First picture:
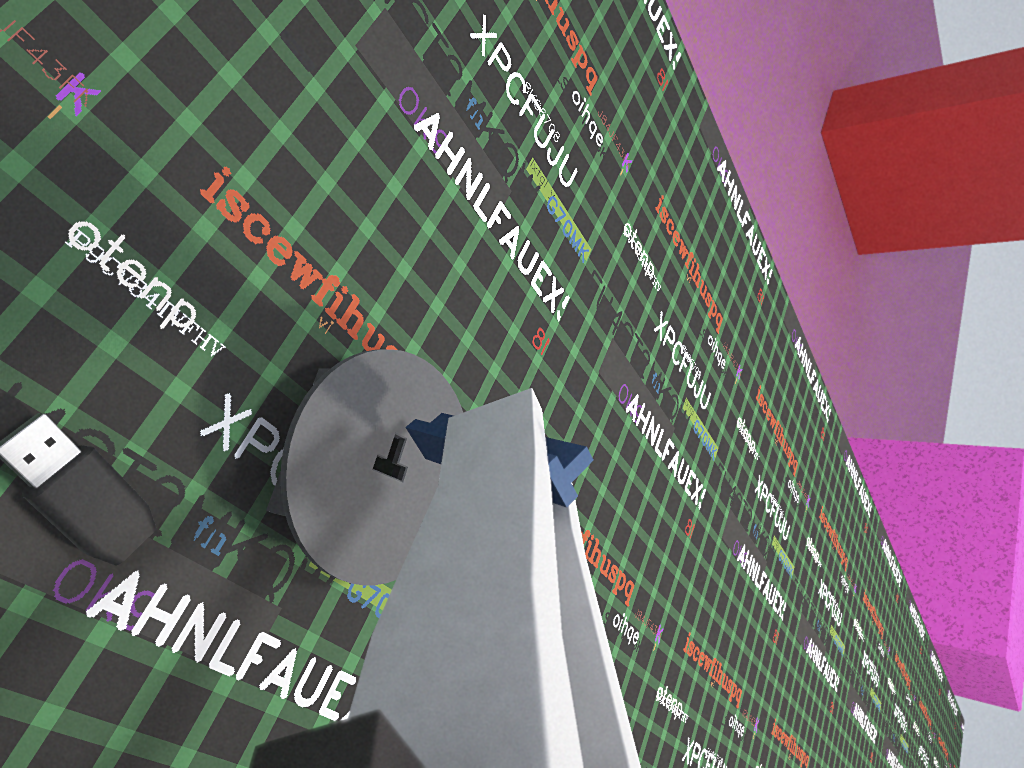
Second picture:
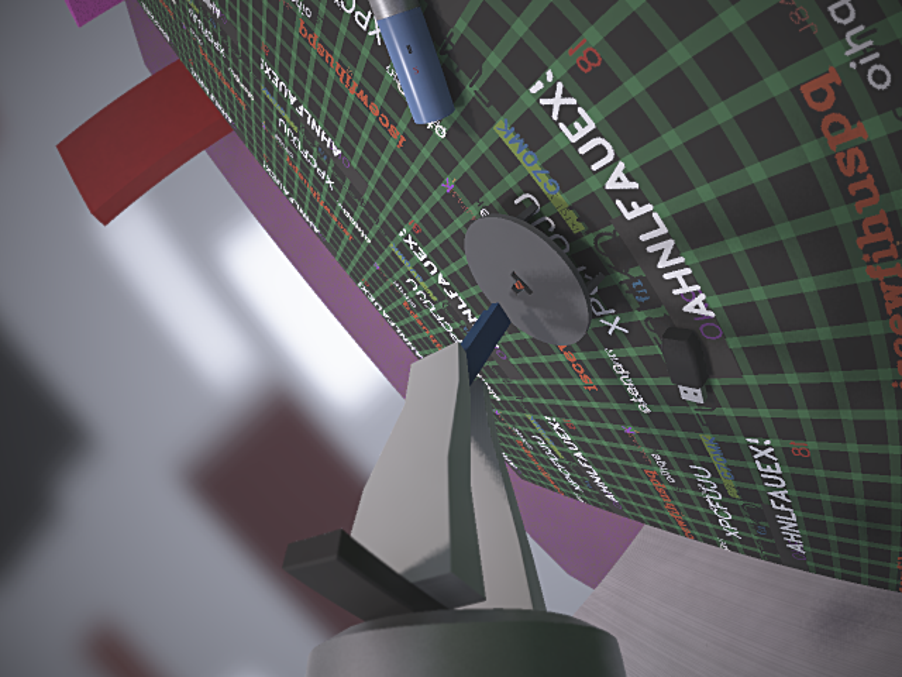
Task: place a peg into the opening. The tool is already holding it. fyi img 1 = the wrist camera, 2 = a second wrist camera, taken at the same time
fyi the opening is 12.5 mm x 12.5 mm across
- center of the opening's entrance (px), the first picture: [394, 455]
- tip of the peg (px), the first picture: [430, 430]
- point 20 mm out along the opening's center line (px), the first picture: [440, 461]
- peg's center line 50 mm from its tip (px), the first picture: [534, 459]
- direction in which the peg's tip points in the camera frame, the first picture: [-0.60, -0.09, 0.80]
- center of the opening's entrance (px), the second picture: [518, 287]
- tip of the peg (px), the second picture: [495, 313]
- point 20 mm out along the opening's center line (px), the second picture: [489, 313]
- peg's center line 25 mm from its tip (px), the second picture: [468, 352]
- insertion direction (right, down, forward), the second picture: [0.69, -0.64, 0.33]
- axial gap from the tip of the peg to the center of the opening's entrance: 14 mm
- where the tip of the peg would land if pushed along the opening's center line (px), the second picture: [513, 295]
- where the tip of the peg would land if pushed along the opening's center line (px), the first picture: [400, 427]
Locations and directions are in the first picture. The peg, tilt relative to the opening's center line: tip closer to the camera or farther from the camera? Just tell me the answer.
farther
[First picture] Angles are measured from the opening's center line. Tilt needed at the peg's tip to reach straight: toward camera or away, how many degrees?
Toward, 12°
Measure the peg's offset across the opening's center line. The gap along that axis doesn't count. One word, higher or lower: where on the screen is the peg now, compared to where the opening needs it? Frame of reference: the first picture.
higher
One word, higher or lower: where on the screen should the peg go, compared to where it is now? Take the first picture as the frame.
lower
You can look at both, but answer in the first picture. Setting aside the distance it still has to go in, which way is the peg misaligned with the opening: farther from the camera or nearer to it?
Farther
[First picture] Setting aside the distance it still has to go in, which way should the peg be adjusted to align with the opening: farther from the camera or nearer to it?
Nearer
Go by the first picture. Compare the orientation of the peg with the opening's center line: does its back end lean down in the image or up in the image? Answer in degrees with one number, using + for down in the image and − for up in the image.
6
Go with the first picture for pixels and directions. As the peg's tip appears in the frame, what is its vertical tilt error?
Tip tilted up
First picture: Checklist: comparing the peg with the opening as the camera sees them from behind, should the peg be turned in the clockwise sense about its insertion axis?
No
